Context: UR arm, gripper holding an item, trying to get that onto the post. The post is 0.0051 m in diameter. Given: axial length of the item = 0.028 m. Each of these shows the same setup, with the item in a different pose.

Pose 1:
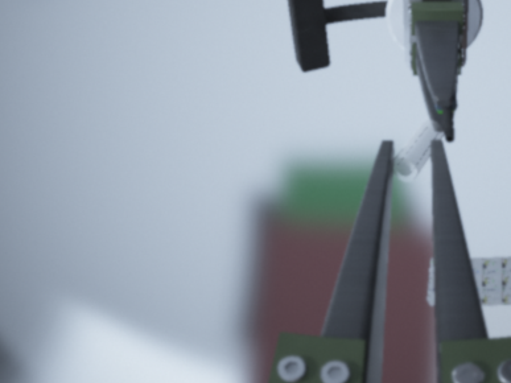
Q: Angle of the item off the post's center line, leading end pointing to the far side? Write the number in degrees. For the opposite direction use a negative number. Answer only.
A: 6
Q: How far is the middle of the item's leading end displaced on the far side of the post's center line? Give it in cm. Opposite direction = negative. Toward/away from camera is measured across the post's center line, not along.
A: -0.61

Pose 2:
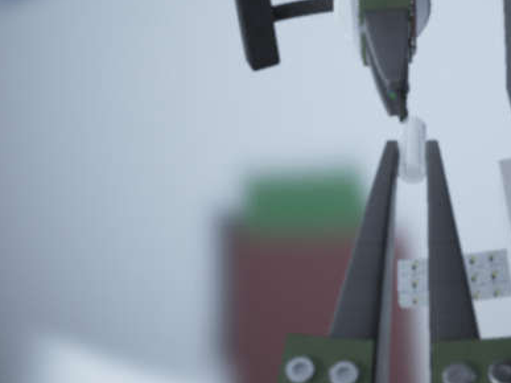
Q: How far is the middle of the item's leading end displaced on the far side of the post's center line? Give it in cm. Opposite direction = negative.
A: 0.20

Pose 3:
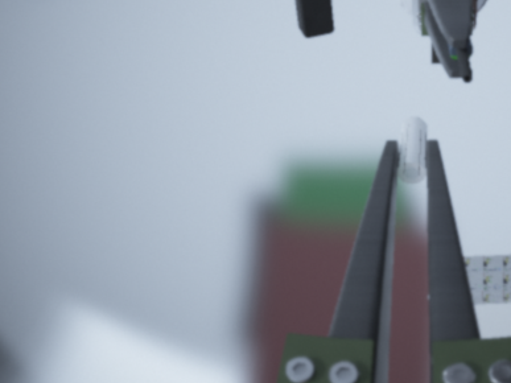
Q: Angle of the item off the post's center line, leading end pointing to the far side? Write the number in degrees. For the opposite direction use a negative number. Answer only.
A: 0
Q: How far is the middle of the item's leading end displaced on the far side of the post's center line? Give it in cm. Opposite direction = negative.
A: 1.95

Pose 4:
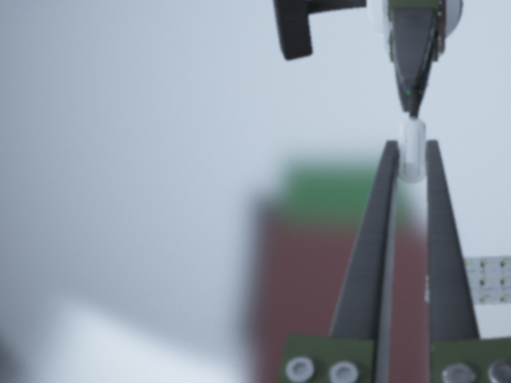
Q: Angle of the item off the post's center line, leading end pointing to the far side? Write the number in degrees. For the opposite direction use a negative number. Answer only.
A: 0
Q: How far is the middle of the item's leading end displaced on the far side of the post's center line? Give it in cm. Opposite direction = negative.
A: 0.00
